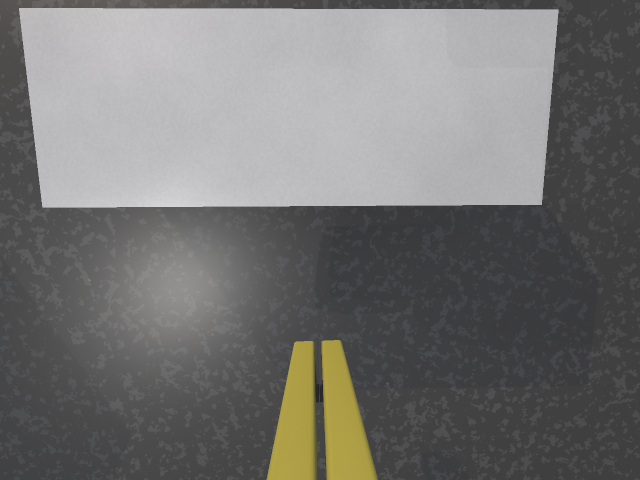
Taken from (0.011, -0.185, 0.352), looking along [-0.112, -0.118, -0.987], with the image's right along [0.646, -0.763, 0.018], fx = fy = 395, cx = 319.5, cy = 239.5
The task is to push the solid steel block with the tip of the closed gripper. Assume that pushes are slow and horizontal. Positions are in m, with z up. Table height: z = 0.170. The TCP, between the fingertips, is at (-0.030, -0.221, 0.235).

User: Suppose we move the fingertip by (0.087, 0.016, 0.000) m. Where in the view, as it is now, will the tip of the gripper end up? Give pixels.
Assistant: (471, 95)

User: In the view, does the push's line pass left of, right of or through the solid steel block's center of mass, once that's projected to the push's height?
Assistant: Right of it

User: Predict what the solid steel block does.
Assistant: It slides, and turns counterclockwise by about 25° (seen from above).

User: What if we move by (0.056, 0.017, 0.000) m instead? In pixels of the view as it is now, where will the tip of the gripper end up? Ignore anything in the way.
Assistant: (397, 174)

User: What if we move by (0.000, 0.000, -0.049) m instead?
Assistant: (316, 300)

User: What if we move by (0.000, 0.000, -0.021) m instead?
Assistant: (316, 323)

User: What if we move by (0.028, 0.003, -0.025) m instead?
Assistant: (359, 258)

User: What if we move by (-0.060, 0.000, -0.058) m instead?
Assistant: (235, 386)

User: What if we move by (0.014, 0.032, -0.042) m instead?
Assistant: (278, 230)
